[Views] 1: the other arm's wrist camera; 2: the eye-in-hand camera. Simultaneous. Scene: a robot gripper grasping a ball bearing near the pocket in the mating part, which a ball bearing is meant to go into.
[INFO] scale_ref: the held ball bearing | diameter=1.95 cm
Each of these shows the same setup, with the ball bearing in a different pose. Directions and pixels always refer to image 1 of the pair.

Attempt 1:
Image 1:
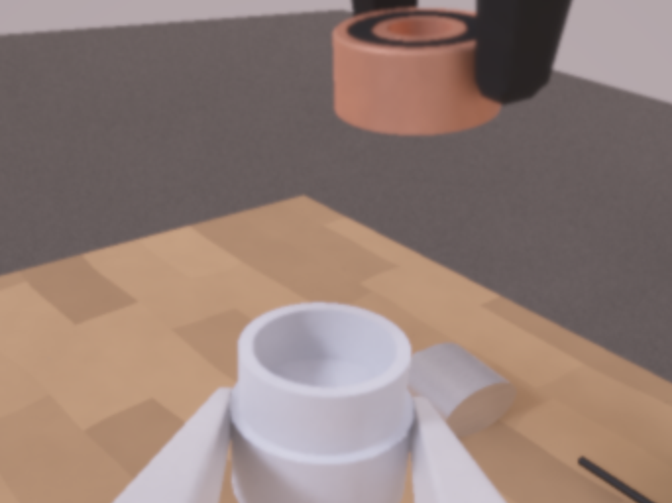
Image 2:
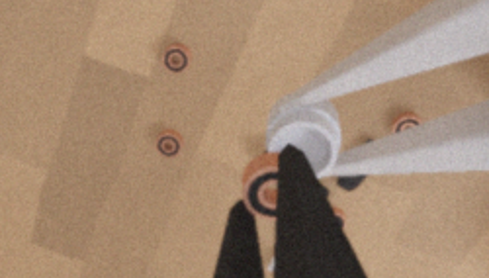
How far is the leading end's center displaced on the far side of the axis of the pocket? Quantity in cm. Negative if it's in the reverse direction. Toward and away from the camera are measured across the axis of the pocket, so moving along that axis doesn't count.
0.61
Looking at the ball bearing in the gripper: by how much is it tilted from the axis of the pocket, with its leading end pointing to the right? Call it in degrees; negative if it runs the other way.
4
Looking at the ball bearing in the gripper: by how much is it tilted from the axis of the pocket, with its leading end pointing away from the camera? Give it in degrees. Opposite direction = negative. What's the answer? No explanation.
4
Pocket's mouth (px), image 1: x=324, y=345
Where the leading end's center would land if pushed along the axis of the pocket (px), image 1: x=393, y=327
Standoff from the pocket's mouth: 3.09 cm

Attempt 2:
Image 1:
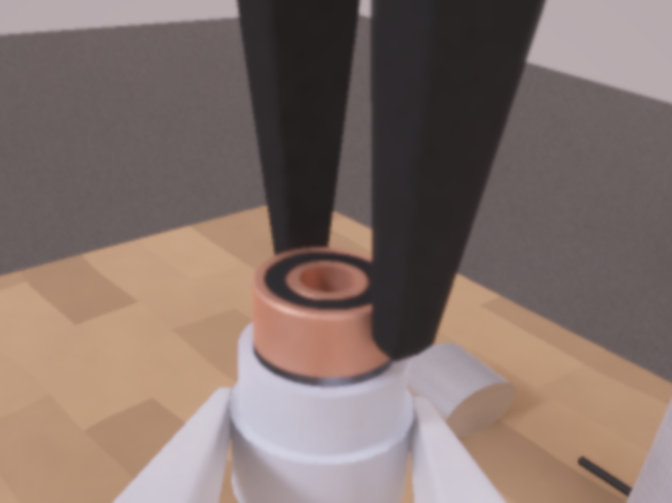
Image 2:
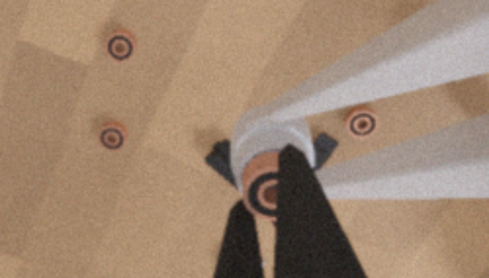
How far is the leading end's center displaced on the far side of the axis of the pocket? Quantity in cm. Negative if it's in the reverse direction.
0.00
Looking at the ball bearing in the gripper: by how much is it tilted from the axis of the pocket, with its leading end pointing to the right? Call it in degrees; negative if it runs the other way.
0
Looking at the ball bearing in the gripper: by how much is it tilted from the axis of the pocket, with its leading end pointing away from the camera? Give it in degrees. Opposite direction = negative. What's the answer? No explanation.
0
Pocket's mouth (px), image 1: x=324, y=345
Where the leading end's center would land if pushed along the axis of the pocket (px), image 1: x=324, y=345
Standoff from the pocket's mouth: 0.15 cm
